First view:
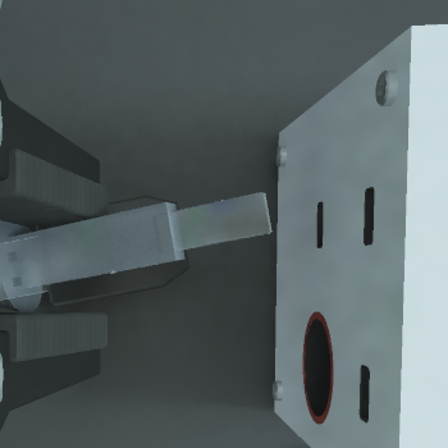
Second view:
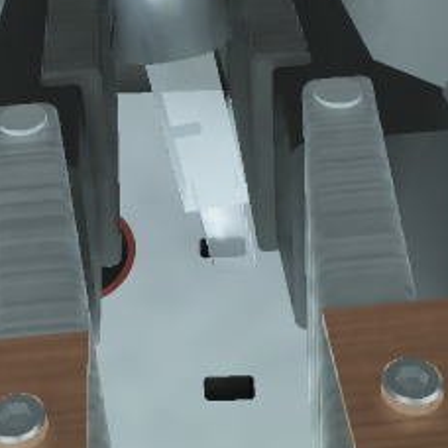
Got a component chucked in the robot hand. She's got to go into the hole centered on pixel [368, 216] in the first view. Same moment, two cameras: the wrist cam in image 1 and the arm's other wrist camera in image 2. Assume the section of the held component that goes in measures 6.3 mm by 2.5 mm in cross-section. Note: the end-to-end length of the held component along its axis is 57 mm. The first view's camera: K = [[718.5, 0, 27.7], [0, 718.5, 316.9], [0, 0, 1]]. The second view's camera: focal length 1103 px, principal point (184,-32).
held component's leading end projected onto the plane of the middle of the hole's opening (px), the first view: (337,211)
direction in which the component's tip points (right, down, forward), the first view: [0.89, -0.15, -0.43]
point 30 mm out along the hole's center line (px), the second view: (228,285)
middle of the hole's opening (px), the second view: (229,388)
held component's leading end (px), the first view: (267,212)
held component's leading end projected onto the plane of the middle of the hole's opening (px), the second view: (235,299)
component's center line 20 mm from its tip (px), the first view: (141,238)
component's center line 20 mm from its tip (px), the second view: (208,160)

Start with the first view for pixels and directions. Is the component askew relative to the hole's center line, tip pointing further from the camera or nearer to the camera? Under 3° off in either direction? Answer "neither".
nearer

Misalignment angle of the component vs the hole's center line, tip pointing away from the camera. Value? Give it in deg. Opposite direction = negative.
-17
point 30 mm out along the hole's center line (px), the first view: (136,220)

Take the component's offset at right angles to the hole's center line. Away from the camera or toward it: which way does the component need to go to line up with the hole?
toward

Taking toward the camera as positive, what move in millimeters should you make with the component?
14 mm
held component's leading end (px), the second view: (235,266)
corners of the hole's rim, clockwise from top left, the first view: (365,190), (374,187), (372,243), (363,244)
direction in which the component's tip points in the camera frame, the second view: [0.21, 0.87, 0.45]

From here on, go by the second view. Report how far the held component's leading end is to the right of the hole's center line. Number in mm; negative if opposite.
1

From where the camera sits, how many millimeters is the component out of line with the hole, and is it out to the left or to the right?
1 mm, to the right
